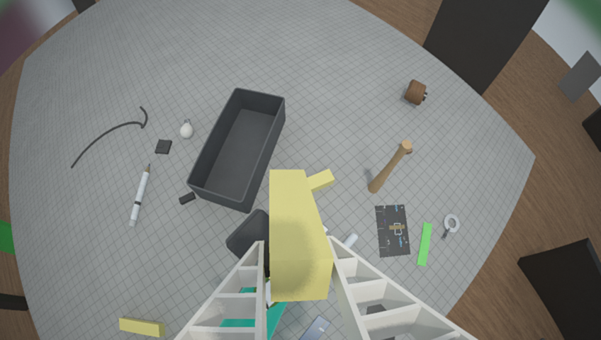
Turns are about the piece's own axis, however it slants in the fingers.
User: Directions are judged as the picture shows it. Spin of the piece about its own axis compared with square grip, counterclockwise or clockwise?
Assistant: clockwise
